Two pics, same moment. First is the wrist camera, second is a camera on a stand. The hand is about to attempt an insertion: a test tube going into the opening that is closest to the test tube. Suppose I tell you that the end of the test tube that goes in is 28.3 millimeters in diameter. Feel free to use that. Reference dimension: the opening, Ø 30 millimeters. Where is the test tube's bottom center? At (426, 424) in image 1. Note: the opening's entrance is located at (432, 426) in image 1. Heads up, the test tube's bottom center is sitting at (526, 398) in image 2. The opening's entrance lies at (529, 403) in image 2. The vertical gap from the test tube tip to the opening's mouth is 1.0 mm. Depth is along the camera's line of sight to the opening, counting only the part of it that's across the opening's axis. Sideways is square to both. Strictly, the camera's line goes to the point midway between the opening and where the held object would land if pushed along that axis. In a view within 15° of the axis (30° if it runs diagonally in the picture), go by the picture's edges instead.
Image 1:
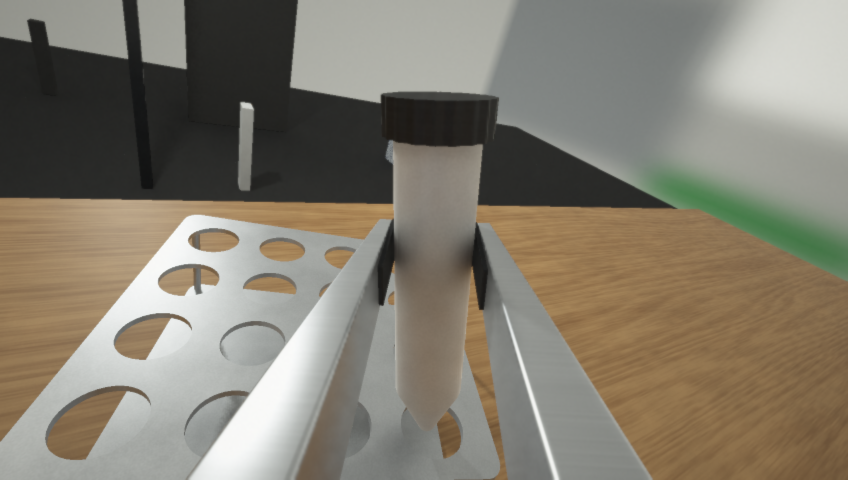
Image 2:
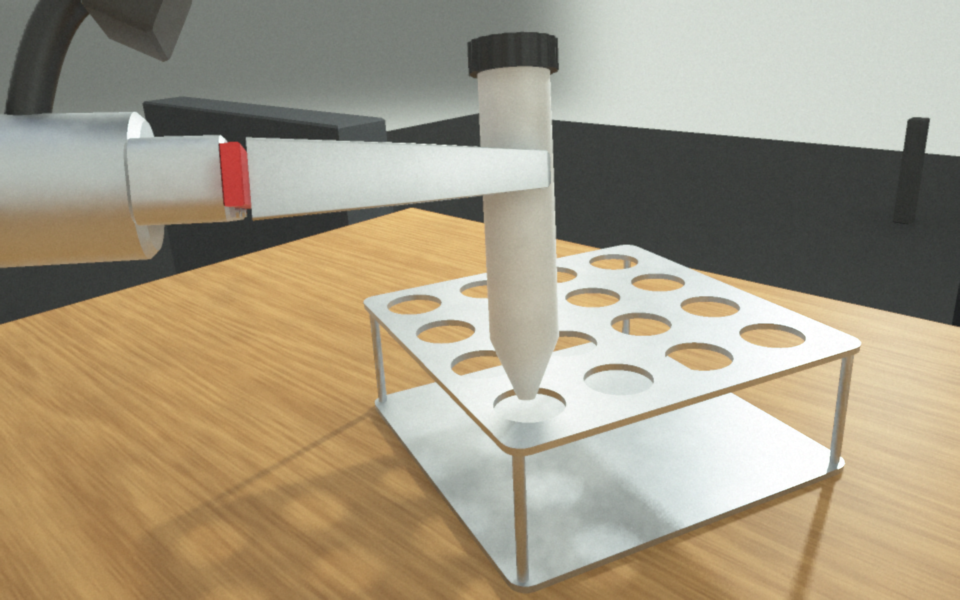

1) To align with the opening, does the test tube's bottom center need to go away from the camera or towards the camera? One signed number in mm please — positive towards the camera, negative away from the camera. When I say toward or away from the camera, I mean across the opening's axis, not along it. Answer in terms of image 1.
-1.2
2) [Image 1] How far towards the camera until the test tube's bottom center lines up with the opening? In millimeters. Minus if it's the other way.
-1.2
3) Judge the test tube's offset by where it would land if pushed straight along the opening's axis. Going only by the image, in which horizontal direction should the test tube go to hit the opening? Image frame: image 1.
Rightward
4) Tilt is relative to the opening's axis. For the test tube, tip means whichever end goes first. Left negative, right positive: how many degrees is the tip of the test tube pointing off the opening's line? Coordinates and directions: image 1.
14°
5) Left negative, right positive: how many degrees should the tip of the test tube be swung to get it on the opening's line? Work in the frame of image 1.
-14°
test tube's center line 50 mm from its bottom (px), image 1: (429, 338)
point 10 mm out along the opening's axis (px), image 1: (438, 413)
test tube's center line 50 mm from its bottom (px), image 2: (521, 276)
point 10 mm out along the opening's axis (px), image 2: (528, 381)
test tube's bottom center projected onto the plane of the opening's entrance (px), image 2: (526, 400)
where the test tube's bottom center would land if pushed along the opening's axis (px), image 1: (425, 425)
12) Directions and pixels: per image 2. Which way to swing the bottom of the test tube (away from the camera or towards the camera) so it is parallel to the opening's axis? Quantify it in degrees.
away, 14°
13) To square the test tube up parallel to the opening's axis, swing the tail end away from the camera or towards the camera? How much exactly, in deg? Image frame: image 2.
towards, 14°
